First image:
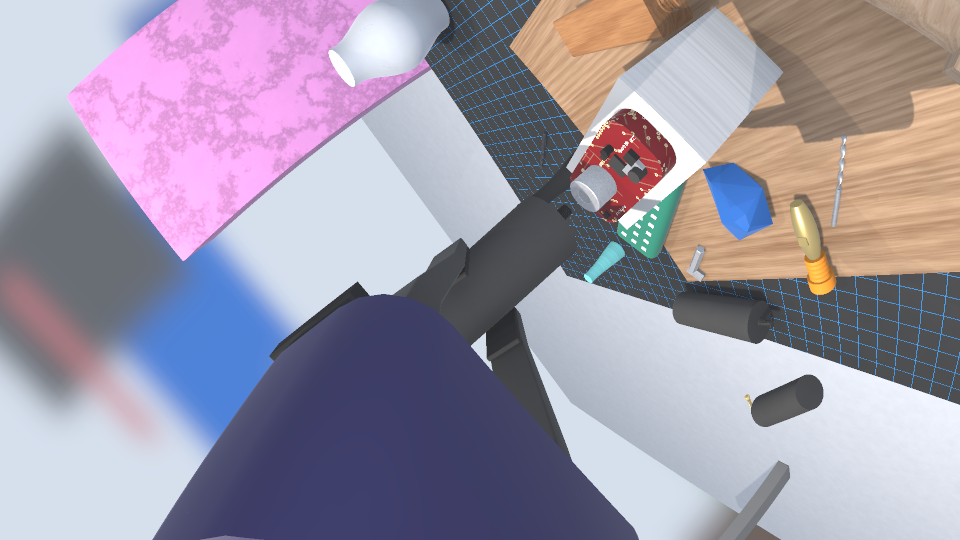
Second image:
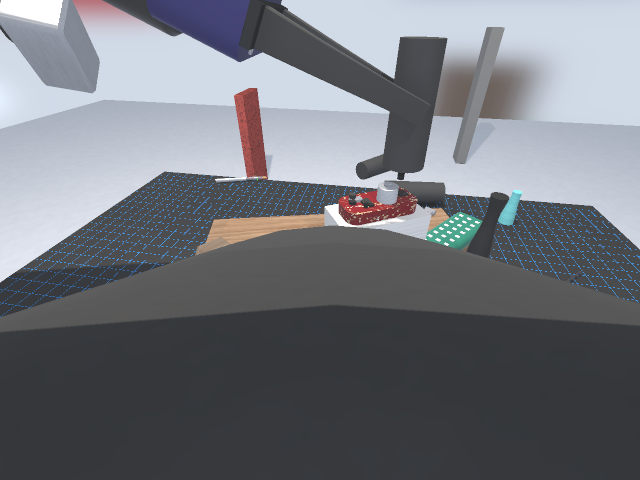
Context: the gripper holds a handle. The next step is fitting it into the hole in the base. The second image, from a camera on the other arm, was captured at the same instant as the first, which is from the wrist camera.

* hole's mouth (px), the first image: (584, 197)
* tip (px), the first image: (567, 209)
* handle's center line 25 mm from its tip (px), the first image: (530, 242)
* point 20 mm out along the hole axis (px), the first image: (554, 224)
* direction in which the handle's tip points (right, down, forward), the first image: [0.73, -0.65, 0.22]
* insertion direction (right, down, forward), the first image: [0.73, -0.65, 0.22]
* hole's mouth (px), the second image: (388, 185)
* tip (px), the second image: (400, 178)
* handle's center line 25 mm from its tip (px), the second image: (405, 149)
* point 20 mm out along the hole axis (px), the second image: (391, 163)
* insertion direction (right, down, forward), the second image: [-0.01, 0.80, 0.60]
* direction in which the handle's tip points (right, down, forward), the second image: [-0.01, 0.80, 0.60]
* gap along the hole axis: 5.5 mm
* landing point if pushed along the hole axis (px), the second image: (399, 184)
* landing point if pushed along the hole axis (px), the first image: (575, 202)
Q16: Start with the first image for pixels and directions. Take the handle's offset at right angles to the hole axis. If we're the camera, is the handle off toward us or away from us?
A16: away from us
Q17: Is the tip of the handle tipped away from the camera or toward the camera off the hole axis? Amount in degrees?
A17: 0°
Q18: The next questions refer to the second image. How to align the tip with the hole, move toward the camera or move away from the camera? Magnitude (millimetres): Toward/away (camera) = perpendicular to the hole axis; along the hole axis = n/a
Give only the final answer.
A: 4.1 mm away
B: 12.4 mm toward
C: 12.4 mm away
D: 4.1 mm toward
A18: D
